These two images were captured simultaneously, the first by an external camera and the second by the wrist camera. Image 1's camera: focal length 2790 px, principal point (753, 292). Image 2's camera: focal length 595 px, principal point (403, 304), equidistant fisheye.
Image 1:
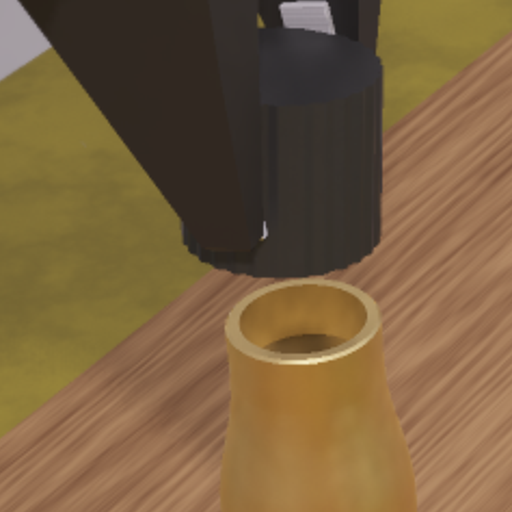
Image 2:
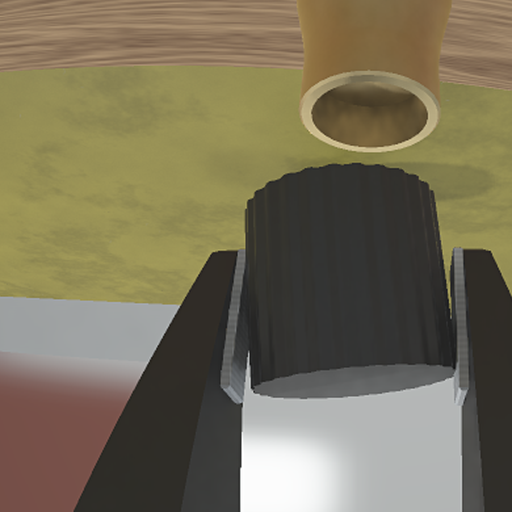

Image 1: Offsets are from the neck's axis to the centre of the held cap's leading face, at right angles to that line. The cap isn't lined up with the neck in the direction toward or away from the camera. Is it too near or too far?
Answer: Too near
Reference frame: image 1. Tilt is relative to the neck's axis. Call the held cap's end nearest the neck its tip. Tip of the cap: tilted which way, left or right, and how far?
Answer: 4° to the left
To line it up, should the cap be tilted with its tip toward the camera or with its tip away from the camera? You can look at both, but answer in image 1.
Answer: Tilt it 5° with its tip away from the camera.
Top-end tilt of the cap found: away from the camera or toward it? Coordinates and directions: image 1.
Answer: The top end is tilted 5° away from the camera.
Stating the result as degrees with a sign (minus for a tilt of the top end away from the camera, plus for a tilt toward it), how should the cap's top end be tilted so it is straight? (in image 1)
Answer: +5°
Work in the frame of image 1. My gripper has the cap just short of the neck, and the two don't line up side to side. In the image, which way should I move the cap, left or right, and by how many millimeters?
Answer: Right, 2.3 mm
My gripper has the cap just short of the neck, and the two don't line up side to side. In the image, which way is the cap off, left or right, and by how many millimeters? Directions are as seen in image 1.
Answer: Left, 2.3 mm
